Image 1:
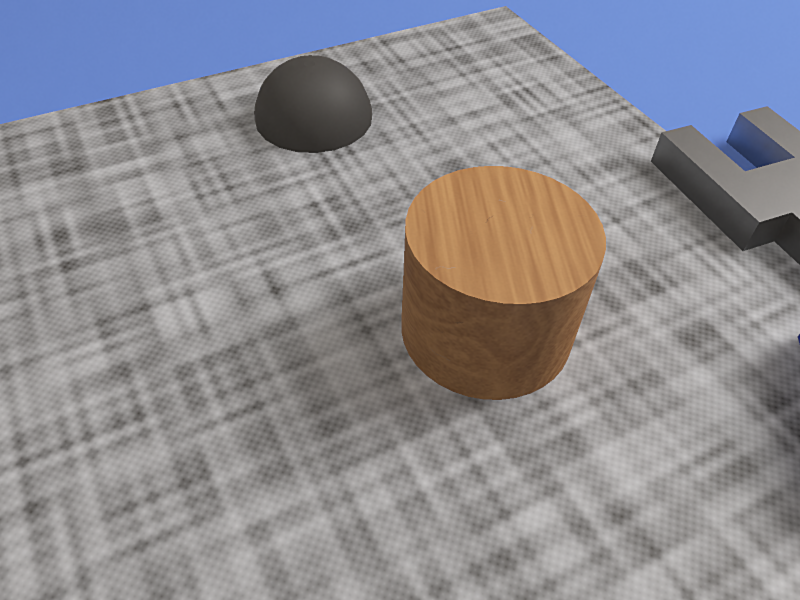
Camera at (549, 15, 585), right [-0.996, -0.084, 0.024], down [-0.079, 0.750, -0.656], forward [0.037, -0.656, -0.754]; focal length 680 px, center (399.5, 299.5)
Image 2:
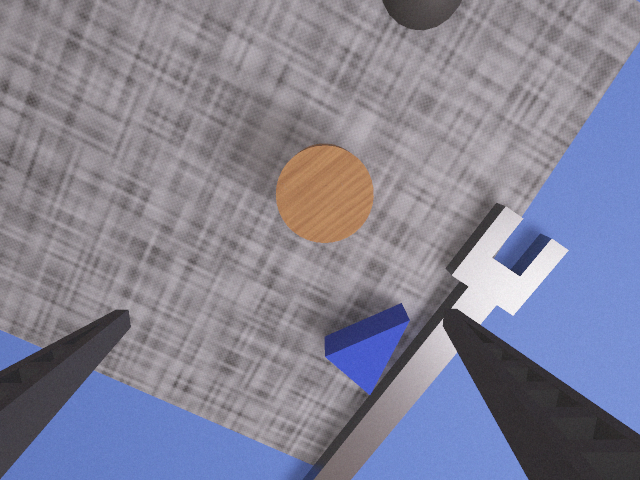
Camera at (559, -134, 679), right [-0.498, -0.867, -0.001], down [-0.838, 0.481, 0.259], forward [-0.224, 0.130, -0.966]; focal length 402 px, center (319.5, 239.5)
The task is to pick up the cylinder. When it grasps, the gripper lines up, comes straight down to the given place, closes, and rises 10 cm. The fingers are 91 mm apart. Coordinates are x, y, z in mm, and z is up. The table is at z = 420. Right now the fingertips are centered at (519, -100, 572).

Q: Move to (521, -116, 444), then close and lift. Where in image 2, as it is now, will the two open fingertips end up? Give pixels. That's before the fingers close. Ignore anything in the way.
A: (249, 206) and (403, 205)

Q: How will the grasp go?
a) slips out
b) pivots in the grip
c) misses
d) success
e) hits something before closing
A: d

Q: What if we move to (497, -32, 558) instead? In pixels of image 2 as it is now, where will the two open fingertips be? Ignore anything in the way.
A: (33, 436) and (287, 435)

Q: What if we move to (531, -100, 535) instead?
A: (156, 247) and (399, 246)

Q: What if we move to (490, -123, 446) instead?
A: (285, 245) and (436, 244)

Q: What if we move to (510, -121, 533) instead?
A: (236, 265) and (473, 265)

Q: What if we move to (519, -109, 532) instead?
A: (197, 261) and (435, 260)

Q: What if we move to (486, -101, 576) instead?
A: (193, 410) and (498, 409)

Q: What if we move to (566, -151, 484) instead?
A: (245, 99) and (443, 99)

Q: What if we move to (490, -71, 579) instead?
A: (100, 450) and (404, 449)
